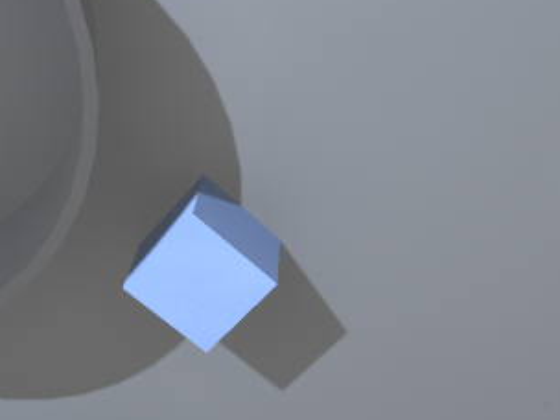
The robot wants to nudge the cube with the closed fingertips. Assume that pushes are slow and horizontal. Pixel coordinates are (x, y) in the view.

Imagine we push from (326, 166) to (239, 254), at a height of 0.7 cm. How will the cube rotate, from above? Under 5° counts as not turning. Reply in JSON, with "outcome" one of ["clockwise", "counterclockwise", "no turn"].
{"outcome": "clockwise"}
